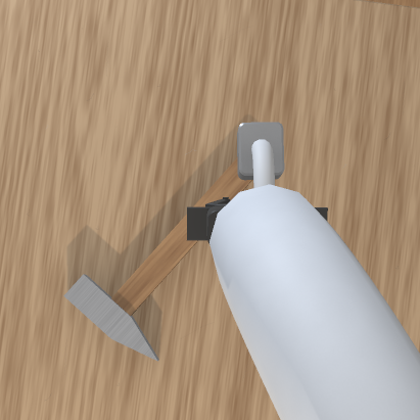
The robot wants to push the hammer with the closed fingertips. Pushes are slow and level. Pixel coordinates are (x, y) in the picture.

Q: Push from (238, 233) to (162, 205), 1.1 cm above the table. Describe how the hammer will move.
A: It slides, and turns counterclockwise by about 30° (seen from above).
